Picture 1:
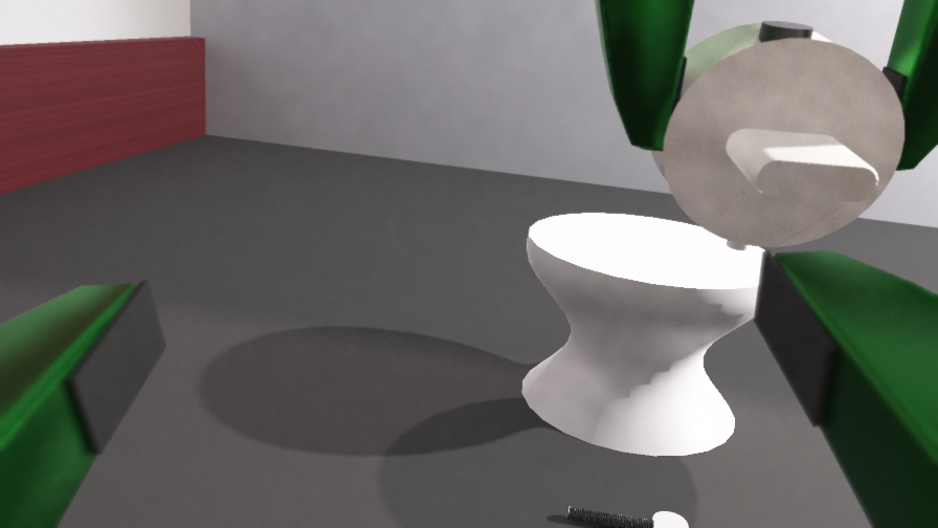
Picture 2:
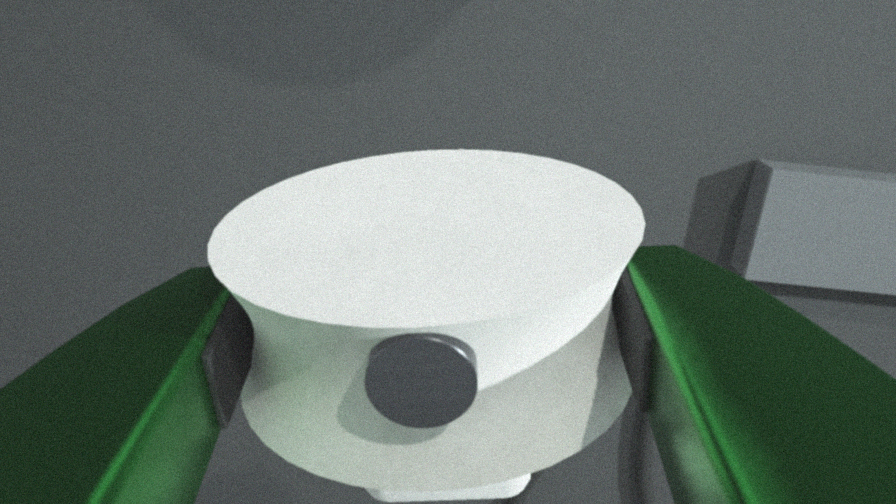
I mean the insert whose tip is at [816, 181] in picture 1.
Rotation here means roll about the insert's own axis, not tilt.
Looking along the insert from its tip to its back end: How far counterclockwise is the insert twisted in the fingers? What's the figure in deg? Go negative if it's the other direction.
0
